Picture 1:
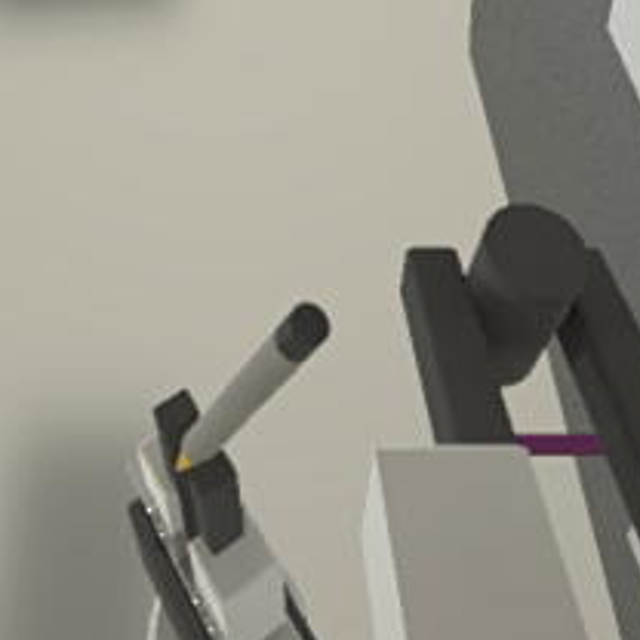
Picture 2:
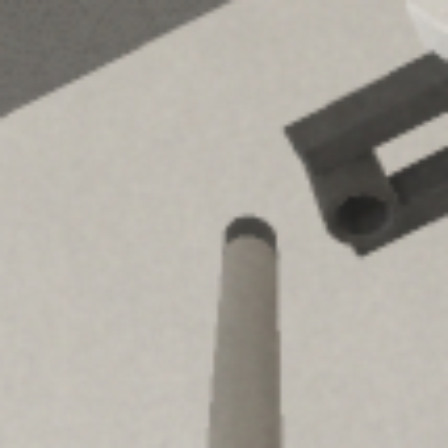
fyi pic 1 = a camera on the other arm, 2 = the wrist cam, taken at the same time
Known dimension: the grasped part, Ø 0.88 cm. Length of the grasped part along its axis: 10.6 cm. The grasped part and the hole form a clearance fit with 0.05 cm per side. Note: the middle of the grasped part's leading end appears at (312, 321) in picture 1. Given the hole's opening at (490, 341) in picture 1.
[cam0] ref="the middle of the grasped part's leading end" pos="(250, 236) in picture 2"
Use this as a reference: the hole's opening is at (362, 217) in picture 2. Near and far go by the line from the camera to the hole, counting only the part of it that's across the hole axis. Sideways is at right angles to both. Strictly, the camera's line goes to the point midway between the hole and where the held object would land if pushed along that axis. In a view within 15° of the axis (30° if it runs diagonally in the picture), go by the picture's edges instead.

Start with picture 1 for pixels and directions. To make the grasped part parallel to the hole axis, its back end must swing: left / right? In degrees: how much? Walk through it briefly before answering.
Leading end at (312, 321)
50 mm back along its center line: (237, 403)
If it were straight, that would be at (296, 415)
The difference has a component of 58.7 px left
At about 4.24 px/mm, that's 58.7 / 4.24 = 13.8 mm
Its back end leans asin(13.8 / 50) = 16° that way, so its leading end points right
Final answer: 16° right

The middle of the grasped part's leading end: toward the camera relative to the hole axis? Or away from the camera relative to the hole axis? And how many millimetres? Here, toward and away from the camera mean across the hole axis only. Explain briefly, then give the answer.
Picture 1: leading end at (312, 321), hole at (490, 341)
Picture 2: leading end at (250, 236), hole at (362, 217)
Let g be the gap along the axis, d the offset away from picture 1's camera, and s the offset to the right in picture 1
s ≈ -30.6 mm
In picture 1 it looks 15.6 mm out along the axis: 0.48 g - 0.86 d - 0.17 s = 15.6
In picture 2 it looks -1.9 mm out along the axis: 0.62 g + 0.39 d + 0.69 s = -1.9
Solving: g = 28.6 mm, d = 3.9 mm
Final answer: 3.9 mm away
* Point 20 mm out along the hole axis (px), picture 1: (466, 389)
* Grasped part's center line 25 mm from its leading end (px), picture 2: (248, 296)
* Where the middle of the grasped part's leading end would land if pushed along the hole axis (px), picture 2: (228, 150)
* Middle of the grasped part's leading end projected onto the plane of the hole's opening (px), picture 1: (324, 248)

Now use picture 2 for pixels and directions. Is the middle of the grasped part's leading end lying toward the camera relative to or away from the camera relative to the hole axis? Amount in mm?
23.5 mm toward

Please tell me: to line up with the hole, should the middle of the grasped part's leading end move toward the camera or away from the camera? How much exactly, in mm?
23.5 mm away

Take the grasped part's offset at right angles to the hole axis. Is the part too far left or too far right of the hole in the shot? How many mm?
Left, 20.1 mm

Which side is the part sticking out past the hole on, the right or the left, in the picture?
left
